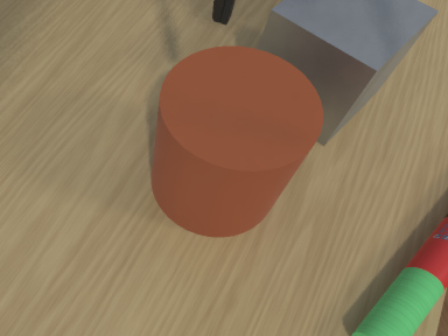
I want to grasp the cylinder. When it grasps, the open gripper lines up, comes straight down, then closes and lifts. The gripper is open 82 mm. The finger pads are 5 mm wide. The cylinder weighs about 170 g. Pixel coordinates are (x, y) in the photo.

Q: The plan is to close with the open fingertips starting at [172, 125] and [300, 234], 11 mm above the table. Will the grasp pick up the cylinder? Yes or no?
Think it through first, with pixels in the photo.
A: Way in: clear.
The fingers overlap it by 49 mm from their tips.
Width at the pads: 62 mm
Once gripped, the pads press on it about 5° from head-on.
Weight: about 170 g
Center of mass: [224, 147], 3 mm horizontally from the middle of where it's gripped
The pads can hold that.
Answer: Yes
